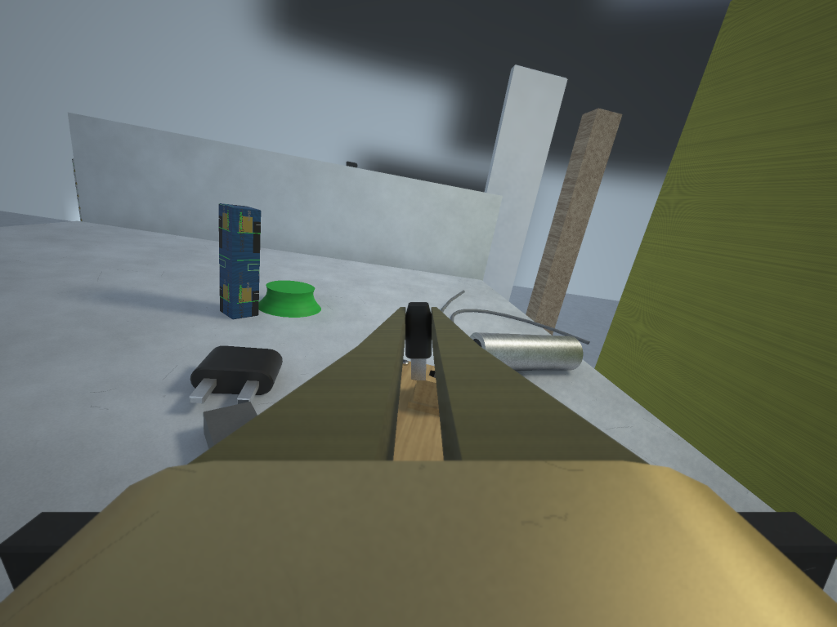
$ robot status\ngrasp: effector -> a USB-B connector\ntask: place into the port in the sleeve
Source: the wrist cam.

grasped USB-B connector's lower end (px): [418, 377]

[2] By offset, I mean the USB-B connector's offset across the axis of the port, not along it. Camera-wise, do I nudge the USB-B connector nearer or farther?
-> farther

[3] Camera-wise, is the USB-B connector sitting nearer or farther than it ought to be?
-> nearer

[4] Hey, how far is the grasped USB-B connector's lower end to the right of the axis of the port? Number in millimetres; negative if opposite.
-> -9

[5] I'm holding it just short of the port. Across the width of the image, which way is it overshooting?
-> To the left.
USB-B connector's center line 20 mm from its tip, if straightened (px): [425, 340]
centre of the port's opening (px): [436, 374]

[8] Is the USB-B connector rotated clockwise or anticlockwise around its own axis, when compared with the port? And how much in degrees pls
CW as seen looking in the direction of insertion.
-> Hard to tell from this view: probably between 4° anticlockwise and 34° anticlockwise. I'd look again from closer, or from another side.

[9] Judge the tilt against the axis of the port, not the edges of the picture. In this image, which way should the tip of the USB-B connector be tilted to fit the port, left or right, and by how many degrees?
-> Left, 10 degrees

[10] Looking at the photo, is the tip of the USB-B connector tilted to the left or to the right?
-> To the right.
